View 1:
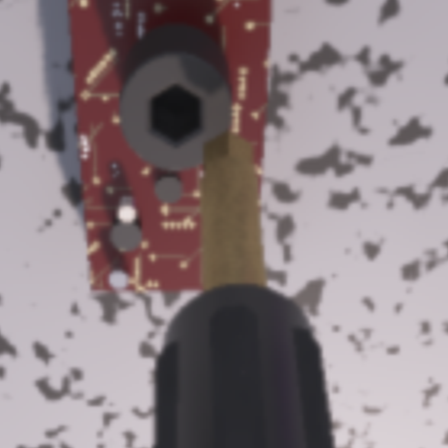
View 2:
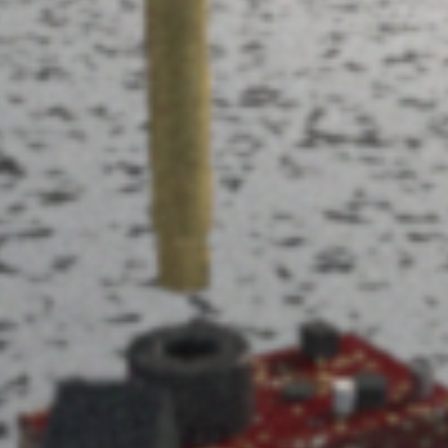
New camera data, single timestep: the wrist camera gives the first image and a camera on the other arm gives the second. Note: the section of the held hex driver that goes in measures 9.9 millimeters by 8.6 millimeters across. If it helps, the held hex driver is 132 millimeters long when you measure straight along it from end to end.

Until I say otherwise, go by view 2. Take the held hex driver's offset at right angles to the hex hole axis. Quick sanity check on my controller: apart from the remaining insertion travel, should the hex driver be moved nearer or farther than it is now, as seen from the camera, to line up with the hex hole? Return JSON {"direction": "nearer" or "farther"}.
{"direction": "nearer"}
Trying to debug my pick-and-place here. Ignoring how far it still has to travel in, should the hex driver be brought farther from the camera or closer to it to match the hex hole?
Closer
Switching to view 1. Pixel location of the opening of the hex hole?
(175, 115)
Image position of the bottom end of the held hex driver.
(227, 156)
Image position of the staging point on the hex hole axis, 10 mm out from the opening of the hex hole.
(175, 141)
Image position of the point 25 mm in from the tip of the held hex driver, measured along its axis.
(231, 229)
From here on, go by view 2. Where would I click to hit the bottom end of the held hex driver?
(183, 285)
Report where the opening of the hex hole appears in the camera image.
(189, 346)
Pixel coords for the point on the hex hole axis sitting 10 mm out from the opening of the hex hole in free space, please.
(188, 288)
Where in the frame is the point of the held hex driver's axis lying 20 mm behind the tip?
(180, 168)
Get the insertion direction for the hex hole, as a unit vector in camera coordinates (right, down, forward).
[-0.03, 0.90, 0.43]
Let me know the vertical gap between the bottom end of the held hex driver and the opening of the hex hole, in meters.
0.0066 m
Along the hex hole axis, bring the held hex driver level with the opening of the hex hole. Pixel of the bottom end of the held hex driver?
(185, 322)
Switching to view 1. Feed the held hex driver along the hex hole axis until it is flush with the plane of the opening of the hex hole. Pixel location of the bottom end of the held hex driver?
(226, 139)
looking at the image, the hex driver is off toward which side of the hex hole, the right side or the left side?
the right side
